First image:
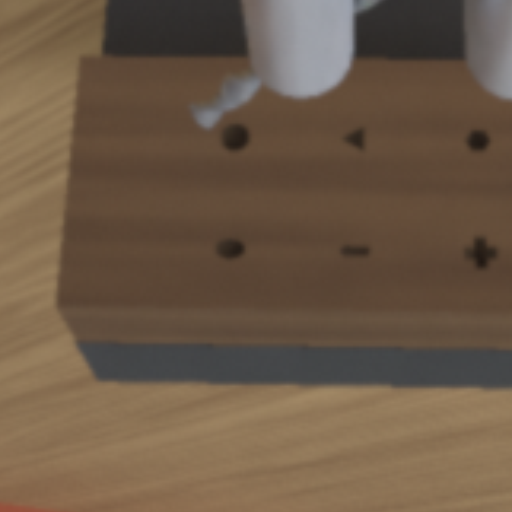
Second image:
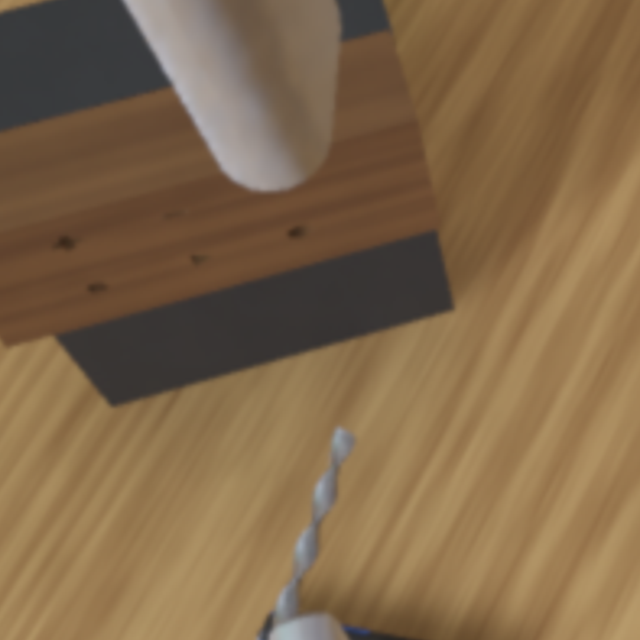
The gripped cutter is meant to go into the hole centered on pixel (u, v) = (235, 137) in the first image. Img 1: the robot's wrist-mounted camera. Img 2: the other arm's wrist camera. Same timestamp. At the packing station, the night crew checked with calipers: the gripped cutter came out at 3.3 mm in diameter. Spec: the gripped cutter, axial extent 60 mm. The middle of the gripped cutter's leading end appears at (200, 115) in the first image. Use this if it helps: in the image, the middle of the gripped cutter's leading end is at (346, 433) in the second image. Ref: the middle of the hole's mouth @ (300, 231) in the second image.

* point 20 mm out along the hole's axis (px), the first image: (224, 73)
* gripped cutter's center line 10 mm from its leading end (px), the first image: (244, 81)
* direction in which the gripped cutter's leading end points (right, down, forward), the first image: [-0.51, 0.34, 0.79]
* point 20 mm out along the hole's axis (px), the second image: (327, 338)
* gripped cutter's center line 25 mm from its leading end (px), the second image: (290, 598)
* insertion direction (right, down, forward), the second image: [-0.29, -0.86, 0.42]
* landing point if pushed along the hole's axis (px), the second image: (283, 184)
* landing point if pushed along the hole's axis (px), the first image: (228, 249)
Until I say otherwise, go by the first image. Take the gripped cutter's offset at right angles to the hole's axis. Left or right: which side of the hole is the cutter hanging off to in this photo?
left
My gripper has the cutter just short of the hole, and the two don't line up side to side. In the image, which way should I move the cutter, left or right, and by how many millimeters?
Right, 4 mm
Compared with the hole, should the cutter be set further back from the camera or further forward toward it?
Further back
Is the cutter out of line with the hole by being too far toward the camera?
Yes
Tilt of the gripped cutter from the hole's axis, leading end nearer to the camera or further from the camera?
further
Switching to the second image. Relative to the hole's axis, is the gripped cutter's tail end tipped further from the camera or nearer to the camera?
further
